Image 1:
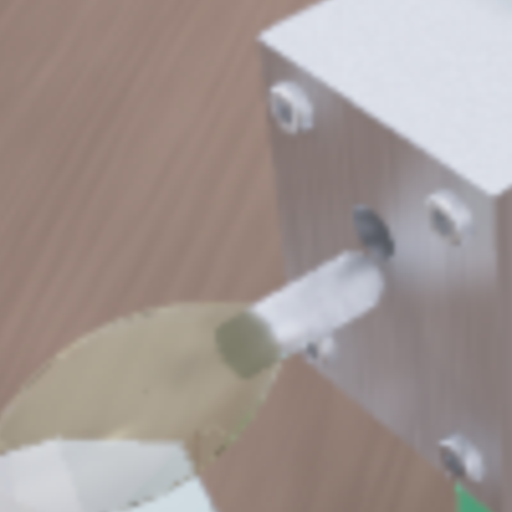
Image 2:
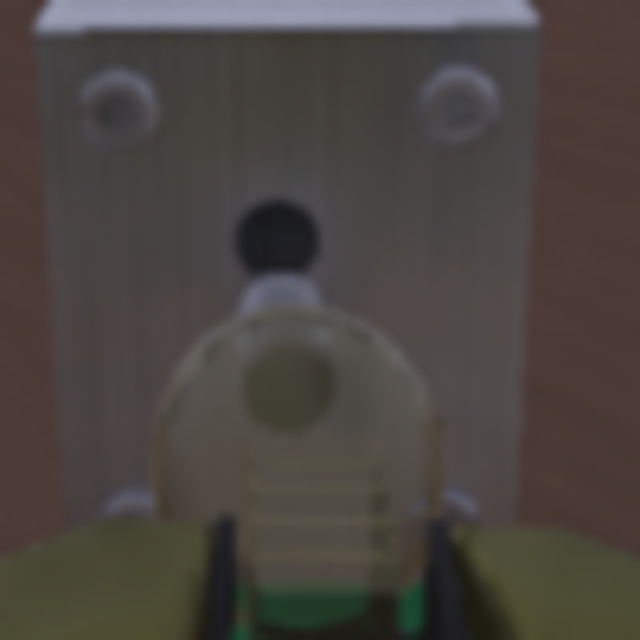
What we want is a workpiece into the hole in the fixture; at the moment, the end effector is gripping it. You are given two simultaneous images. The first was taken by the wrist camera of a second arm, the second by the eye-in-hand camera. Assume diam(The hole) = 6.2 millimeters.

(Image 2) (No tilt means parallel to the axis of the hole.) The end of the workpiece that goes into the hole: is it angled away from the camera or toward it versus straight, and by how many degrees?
Away from the camera, 3°

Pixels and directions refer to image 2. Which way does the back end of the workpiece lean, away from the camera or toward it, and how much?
Toward the camera, 3 degrees.

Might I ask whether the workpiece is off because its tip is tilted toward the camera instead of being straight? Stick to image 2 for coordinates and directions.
No

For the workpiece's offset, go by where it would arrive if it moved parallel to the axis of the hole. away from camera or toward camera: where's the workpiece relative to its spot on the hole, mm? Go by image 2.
away from camera, 4.5 mm
